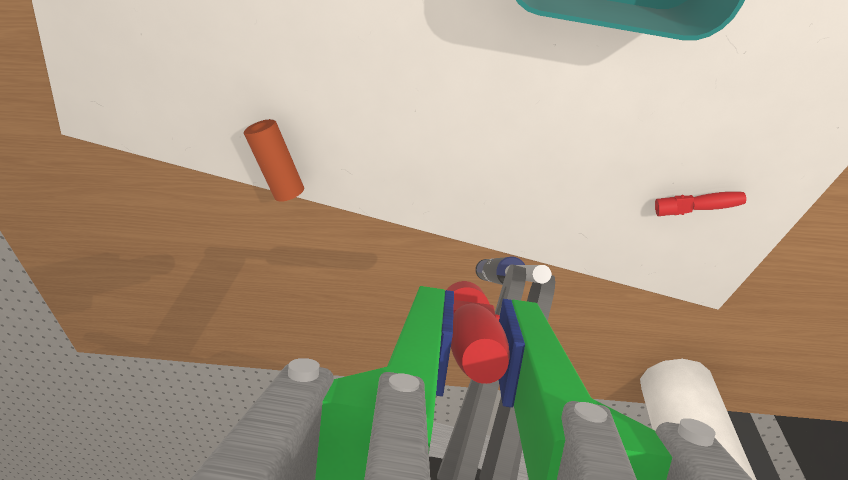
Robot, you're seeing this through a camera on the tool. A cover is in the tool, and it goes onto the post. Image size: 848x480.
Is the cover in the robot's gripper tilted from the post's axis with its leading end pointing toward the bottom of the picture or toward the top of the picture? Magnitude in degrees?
up, 7 degrees
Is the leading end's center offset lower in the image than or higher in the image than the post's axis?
lower
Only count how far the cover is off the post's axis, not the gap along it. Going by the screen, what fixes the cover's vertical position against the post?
Bring it higher
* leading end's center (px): (463, 302)
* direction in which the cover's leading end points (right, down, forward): [0.02, -0.08, 1.00]
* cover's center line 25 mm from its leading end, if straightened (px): (470, 309)
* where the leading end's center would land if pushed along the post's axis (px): (463, 302)
